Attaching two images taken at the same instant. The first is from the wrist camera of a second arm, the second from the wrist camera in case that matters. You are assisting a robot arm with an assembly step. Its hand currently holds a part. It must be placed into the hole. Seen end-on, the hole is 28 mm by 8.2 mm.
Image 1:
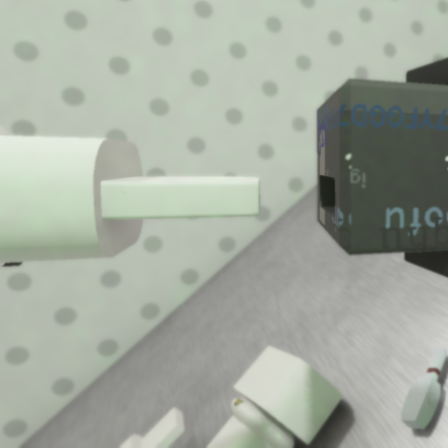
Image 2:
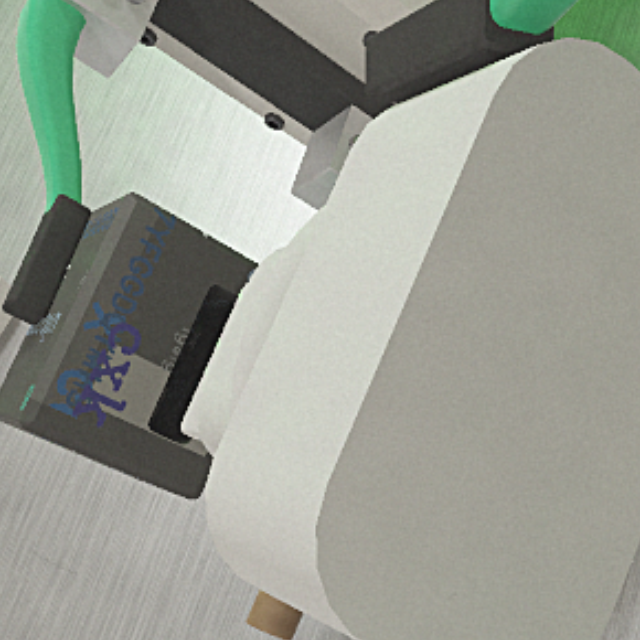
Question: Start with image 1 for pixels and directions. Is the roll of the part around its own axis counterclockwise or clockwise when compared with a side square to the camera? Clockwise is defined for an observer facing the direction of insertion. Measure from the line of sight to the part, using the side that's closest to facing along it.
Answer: clockwise

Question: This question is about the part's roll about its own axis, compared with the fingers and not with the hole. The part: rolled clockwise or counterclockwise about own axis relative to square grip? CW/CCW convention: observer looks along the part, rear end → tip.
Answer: clockwise
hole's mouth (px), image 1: (326, 194)
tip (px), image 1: (259, 194)
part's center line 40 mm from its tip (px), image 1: (34, 196)
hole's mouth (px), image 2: (199, 364)
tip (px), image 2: (229, 364)
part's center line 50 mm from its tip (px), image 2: (377, 368)
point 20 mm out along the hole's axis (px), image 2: (241, 366)
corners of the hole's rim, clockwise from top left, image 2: (212, 281), (252, 304), (187, 447), (145, 428)
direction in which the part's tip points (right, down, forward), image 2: [-0.50, -0.09, 0.86]
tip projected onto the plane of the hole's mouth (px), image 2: (200, 363)
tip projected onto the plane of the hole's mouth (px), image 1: (326, 194)
